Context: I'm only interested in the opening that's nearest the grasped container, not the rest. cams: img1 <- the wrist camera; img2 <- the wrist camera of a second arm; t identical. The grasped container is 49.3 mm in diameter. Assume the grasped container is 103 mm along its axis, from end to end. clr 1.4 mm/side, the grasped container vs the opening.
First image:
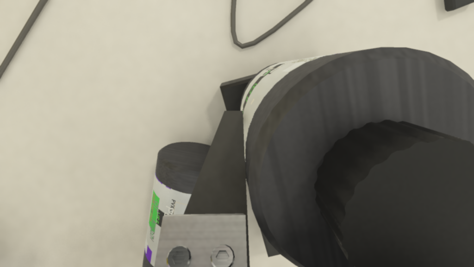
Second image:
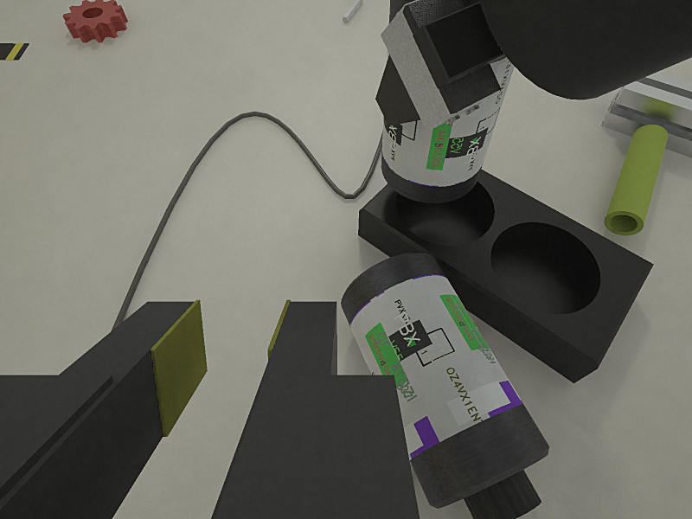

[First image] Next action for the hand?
Swing the grasped container's tail end 2.3° toward the bottom of the picture, pivoting on its leading end. Shift the grasped container 2.3 mm right and 14.1 mm toward the bottom of the picture. Then push it straight in.
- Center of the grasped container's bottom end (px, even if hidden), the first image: [285, 108]
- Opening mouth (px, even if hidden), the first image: [282, 125]
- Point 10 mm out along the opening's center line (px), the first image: [285, 130]
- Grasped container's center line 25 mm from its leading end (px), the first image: [295, 117]
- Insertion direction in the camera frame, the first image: [-0.02, -0.29, 0.96]
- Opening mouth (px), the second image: [445, 205]
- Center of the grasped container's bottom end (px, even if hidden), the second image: [429, 169]
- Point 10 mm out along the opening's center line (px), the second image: [448, 192]
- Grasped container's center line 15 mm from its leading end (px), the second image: [433, 146]
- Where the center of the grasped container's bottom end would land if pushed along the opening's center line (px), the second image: [424, 190]
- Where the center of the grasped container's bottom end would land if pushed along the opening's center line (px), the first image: [279, 103]
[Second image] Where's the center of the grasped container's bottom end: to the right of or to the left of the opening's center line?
Left
